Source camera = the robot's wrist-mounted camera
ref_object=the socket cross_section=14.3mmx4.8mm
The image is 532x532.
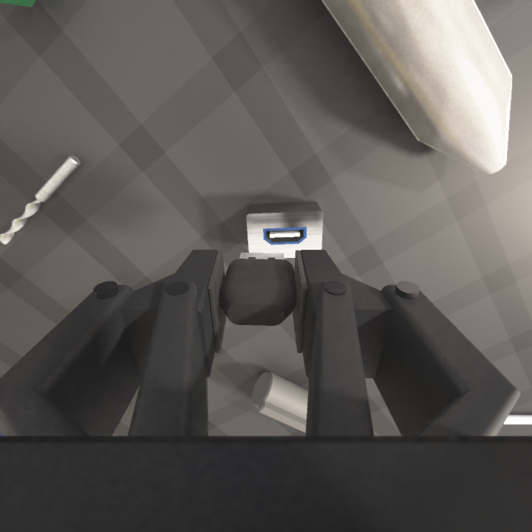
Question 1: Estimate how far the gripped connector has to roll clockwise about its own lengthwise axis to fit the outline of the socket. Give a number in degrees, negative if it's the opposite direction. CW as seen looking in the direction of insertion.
-2
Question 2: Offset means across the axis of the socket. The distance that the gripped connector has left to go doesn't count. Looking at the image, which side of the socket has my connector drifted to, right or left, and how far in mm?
Left, 8 mm
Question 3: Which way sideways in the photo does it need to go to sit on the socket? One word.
right
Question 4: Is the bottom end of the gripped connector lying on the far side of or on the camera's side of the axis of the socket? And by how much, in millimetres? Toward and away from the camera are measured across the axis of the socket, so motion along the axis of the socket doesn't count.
0 mm
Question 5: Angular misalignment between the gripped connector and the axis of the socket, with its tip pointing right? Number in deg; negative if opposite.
2
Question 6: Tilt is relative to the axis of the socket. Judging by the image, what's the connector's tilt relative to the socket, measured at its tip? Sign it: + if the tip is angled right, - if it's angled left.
2°
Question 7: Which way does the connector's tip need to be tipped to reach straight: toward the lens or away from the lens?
Toward the lens, by 2°.
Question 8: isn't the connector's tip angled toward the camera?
no
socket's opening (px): (284, 236)
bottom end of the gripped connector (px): (262, 258)
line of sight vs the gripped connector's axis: 26°
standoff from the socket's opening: 17 mm
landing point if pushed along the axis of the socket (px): (263, 237)
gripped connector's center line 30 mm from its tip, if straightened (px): (261, 315)
